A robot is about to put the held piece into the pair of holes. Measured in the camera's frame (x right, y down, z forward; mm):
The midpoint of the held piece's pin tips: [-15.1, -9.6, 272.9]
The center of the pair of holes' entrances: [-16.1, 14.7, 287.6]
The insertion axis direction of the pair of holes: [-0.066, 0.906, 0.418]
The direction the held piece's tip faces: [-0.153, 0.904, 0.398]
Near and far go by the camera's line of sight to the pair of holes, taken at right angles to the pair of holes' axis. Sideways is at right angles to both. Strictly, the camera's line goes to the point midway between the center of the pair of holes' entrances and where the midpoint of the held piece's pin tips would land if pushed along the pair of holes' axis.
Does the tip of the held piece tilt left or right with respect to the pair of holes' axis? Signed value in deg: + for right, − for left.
-5.1

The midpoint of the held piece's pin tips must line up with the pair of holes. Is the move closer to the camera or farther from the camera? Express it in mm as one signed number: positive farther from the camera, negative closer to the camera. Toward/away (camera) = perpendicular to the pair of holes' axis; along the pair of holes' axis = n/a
3

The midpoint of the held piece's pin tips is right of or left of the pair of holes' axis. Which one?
left

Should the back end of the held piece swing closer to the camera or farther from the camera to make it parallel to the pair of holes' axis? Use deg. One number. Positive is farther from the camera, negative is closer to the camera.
-0.9
